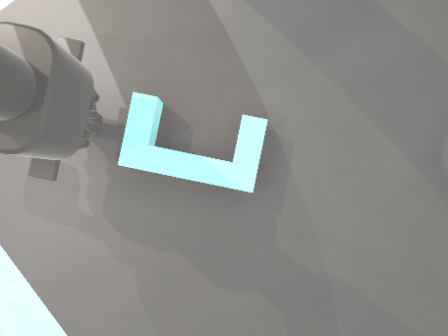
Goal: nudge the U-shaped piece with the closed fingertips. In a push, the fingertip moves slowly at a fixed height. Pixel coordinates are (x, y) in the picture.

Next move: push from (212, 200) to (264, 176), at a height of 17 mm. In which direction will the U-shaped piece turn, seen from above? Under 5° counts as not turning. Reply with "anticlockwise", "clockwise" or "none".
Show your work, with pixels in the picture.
In the picture, it goes mostly right.
The center of mass is at (192, 152).
The push's line passes below the center of mass.
Pushing right, below the center of mass, turns it counterclockwise.
Answer: anticlockwise
